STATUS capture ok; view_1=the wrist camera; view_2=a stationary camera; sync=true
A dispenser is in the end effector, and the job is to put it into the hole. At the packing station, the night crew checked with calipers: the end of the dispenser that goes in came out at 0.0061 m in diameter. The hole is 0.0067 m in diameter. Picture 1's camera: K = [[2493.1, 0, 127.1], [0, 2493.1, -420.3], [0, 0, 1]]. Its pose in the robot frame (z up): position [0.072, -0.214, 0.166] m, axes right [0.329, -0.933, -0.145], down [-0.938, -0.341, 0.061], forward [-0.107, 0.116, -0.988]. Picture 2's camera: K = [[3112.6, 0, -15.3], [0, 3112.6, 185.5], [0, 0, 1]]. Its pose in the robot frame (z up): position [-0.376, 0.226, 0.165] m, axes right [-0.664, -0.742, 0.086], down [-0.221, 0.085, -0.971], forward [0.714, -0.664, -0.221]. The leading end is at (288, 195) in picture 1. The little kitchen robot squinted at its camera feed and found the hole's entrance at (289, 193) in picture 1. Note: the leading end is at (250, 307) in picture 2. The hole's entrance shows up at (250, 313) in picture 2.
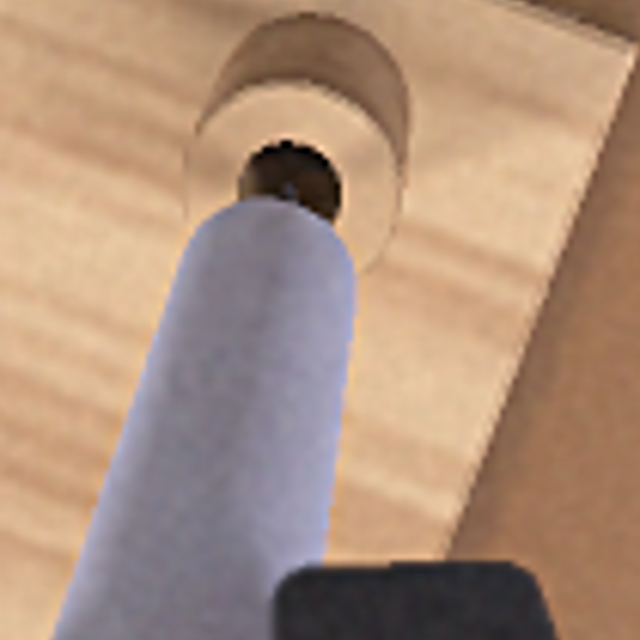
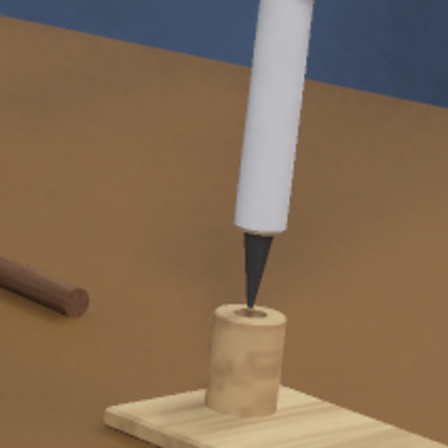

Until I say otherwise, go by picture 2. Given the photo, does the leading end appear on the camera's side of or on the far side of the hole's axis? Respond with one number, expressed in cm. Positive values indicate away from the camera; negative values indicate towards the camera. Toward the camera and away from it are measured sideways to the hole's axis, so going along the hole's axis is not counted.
0.01
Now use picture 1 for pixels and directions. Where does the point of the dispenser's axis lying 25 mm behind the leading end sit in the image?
(254, 341)
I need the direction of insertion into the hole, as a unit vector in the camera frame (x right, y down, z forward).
[0.15, -0.06, 0.99]
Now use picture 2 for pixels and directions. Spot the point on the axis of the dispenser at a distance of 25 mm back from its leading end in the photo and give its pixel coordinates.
(264, 183)
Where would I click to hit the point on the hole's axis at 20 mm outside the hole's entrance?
(261, 215)
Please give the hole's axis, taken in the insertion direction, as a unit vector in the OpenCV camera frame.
[-0.09, 0.97, 0.22]
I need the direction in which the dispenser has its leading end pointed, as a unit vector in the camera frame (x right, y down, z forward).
[-0.10, 0.97, 0.22]
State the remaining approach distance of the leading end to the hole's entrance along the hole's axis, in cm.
0.12 cm
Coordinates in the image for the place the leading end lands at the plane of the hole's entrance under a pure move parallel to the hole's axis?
(249, 313)
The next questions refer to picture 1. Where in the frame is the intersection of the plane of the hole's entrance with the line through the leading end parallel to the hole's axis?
(289, 189)
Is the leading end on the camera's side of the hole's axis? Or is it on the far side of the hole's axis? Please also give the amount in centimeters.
0.02 cm to the camera's side
